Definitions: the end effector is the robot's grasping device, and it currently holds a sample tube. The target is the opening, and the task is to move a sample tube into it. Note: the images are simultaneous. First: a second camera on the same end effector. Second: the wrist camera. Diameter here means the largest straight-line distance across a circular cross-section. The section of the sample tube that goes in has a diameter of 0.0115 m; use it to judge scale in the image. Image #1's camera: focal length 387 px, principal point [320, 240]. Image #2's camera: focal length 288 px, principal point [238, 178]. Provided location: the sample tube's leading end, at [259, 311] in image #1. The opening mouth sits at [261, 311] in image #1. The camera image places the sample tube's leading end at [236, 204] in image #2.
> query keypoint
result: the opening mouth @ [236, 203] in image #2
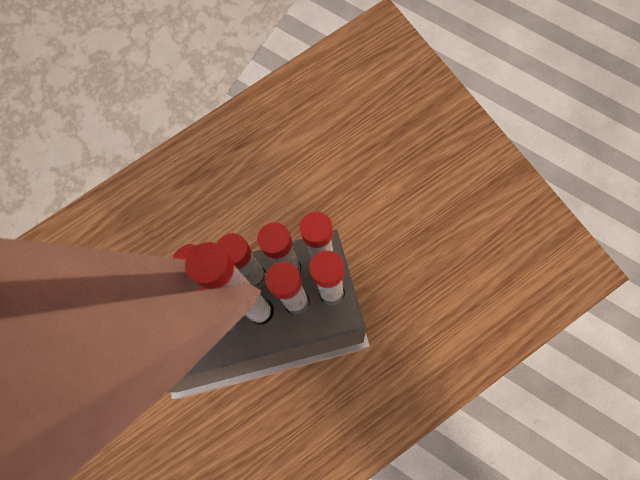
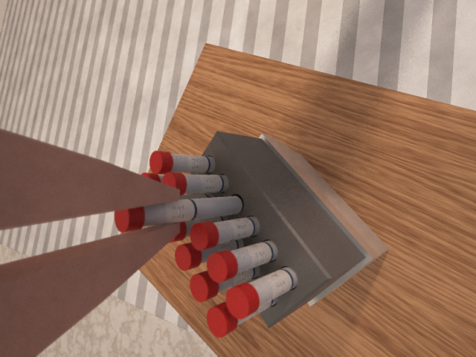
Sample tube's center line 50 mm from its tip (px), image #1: [230, 284]
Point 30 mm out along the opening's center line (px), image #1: [245, 297]
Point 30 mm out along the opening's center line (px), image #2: [200, 207]
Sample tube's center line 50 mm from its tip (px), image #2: [171, 211]
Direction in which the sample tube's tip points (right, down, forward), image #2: [0.66, 0.00, 0.75]
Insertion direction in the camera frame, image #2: [0.66, 0.00, 0.75]
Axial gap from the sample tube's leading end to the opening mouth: 0.2 mm
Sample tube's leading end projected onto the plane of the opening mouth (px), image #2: [236, 204]
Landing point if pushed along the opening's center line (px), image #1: [259, 311]
